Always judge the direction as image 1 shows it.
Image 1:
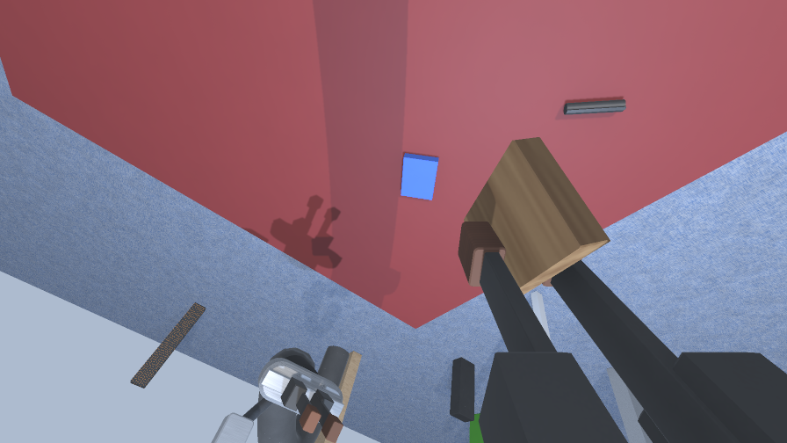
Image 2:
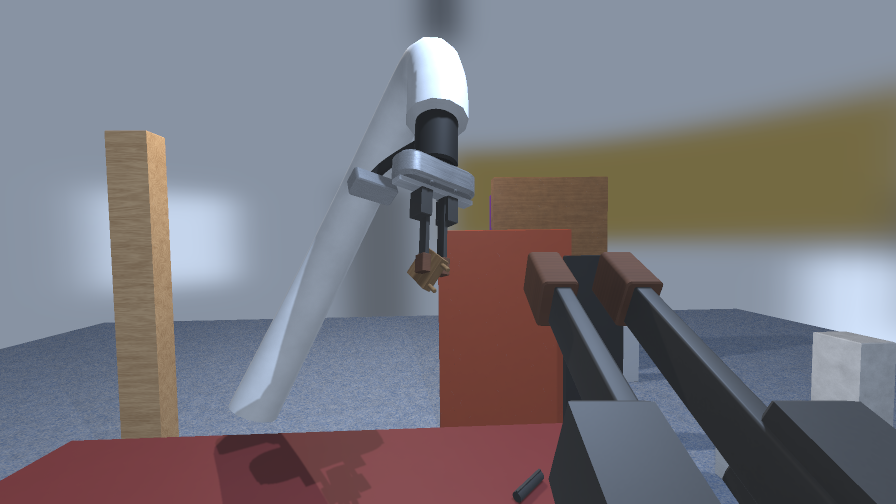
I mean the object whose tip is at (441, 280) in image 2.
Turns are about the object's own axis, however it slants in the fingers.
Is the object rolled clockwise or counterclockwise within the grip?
counterclockwise
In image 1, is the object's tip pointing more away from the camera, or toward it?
away
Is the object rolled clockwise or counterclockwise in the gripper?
counterclockwise
